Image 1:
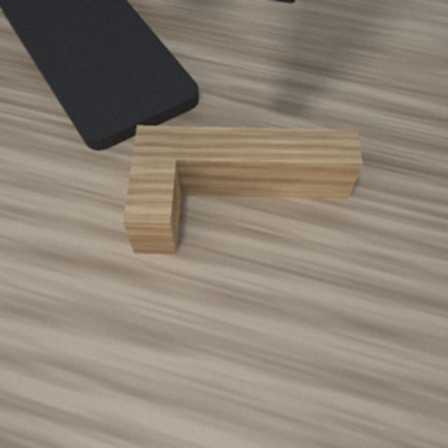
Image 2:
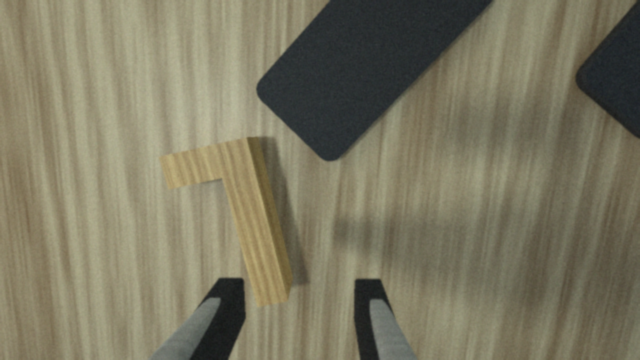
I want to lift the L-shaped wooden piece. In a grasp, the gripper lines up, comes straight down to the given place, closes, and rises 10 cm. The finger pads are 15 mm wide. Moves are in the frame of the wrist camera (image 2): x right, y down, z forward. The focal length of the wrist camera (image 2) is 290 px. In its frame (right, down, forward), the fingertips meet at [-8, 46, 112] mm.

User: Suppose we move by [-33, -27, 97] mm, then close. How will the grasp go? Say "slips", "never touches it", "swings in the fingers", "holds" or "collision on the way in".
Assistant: holds

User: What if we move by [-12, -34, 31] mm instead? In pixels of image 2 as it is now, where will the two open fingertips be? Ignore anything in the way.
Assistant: [237, 204] and [322, 204]

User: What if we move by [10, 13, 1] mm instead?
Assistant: [270, 330] and [378, 331]
